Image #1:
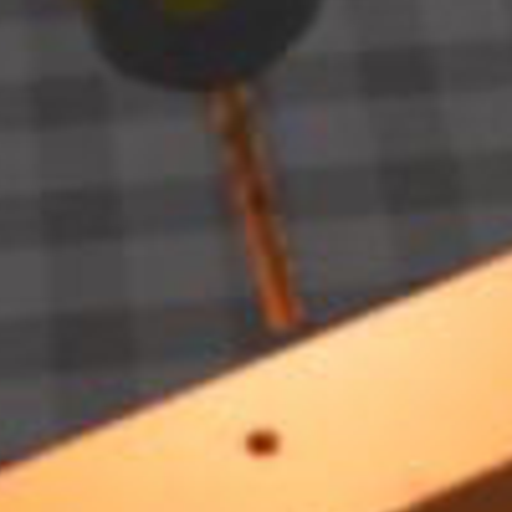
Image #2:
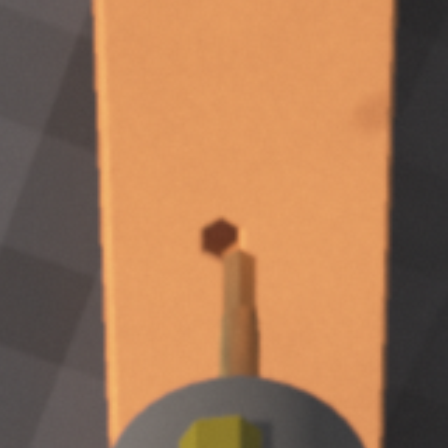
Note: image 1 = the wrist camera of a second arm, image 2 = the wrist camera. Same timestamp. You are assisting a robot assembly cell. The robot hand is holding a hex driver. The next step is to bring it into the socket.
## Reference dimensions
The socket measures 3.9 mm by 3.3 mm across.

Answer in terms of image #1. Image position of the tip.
[287, 321]
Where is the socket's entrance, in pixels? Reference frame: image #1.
[263, 443]
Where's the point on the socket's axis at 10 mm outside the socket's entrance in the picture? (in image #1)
[257, 373]
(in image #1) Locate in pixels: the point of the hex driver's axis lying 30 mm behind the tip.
[219, 59]
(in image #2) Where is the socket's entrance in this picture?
[222, 240]
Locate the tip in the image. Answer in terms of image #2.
[239, 264]
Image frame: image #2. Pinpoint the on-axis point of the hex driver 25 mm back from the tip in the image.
[239, 422]
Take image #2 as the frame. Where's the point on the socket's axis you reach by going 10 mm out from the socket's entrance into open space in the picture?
[231, 280]
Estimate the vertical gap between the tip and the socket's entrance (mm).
15 mm
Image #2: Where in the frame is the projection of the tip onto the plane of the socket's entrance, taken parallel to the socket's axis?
[224, 202]
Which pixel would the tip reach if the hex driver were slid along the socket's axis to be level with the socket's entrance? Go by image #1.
[293, 431]
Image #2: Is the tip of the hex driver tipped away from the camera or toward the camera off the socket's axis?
Toward
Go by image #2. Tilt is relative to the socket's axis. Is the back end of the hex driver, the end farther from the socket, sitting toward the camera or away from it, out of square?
Away from it
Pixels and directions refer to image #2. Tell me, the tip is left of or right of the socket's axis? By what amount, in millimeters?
Right, 1 mm
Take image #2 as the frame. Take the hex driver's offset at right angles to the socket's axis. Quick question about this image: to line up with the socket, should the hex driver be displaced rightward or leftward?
It should be displaced leftward.
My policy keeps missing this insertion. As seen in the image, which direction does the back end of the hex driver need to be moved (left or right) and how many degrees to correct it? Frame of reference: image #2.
Right, 6 degrees
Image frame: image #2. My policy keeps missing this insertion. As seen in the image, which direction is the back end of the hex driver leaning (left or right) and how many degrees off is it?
Left, 6 degrees
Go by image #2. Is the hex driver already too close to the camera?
Yes
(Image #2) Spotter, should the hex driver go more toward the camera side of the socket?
No
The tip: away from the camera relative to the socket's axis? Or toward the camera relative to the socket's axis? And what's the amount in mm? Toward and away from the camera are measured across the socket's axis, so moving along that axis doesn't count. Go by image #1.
Away, 1 mm
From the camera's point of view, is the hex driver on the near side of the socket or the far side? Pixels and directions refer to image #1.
The far side.
